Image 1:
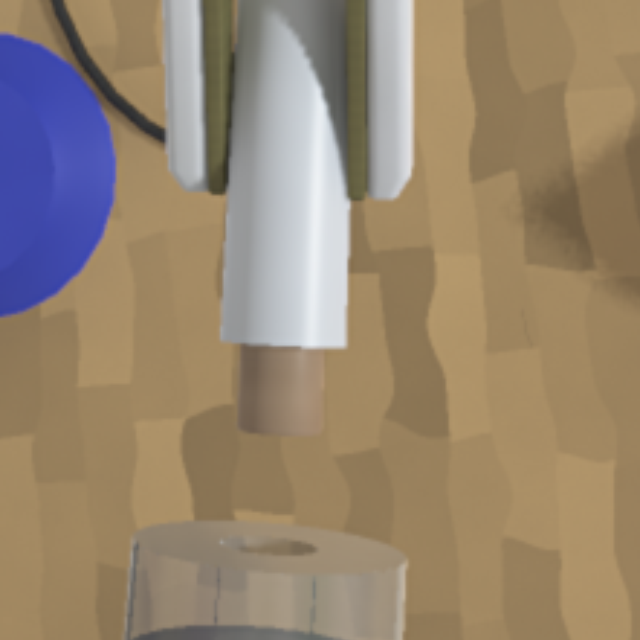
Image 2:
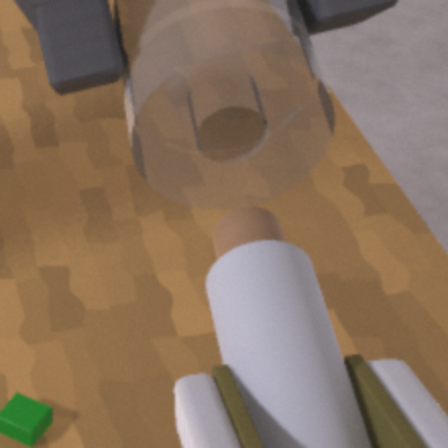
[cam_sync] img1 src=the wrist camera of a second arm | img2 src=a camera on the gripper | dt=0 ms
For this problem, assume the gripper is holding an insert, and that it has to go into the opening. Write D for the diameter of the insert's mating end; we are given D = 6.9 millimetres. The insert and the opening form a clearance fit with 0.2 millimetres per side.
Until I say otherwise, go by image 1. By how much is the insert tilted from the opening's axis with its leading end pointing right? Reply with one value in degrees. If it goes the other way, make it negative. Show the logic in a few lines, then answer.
Leading end at (279, 431)
30 mm back along its center line: (294, 59)
If it were straight, that would be at (304, 59)
The difference has a component of 9.6 px left
At about 11.68 px/mm, that's 9.6 / 11.68 = 0.8 mm
Its rear end leans asin(0.8 / 30) = 2° that way, so its leading end points right
Answer: 2

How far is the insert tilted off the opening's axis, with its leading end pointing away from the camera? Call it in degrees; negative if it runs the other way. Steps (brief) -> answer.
If it were straight, the insert would be seen about 84° from end-on
It's seen about 85° from end-on
Its rear end leans 85 - 84 = 1° farther from the camera, so its leading end points closer to the camera
Answer: -1

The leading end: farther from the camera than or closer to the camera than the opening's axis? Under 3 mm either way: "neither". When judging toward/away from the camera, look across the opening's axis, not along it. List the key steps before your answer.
Image 1: leading end at (279, 431), opening at (269, 545)
Image 2: leading end at (246, 230), opening at (232, 135)
Let g be the gap along the axis, d the offset away from image 1's camera, and s the offset to the right in image 1
s ≈ 0.2 mm
In image 1 it looks 8.4 mm out along the axis: 0.99 g + 0.16 d = 8.4
In image 2 it looks 9.7 mm out along the axis: 0.64 g + 0.76 d - 0.08 s = 9.7
Solving: g = 7.4 mm, d = 6.5 mm
Answer: farther
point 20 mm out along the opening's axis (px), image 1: (287, 269)
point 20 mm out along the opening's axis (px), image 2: (265, 274)
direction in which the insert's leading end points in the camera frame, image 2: [-0.03, -0.69, 0.72]
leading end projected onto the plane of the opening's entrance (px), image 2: (234, 182)
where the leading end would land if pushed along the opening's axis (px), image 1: (272, 531)
